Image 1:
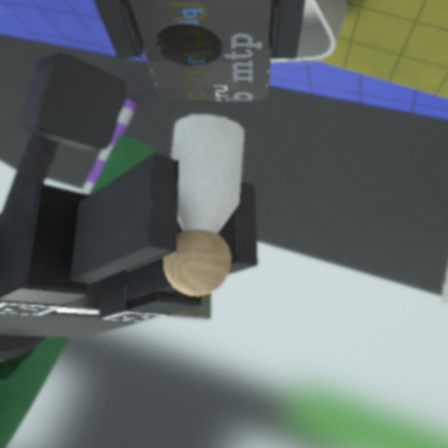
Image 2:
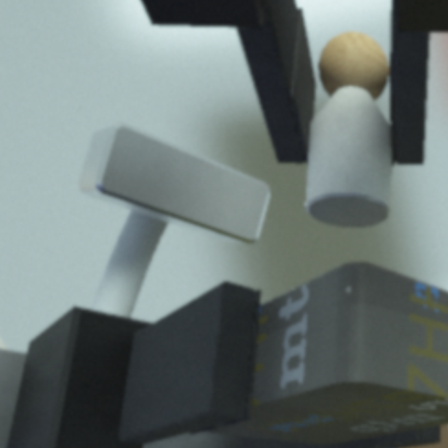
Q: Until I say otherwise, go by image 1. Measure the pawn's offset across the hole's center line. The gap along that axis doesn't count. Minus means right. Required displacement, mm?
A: 6.2 mm

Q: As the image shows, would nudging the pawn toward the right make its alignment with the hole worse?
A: Yes

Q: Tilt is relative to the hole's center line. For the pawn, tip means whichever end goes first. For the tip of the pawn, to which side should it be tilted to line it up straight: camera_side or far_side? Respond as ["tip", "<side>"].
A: ["tip", "far_side"]

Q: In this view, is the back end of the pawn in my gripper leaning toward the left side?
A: Yes

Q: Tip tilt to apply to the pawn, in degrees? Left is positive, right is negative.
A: +3°

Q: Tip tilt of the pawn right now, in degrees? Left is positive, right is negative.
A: -3°
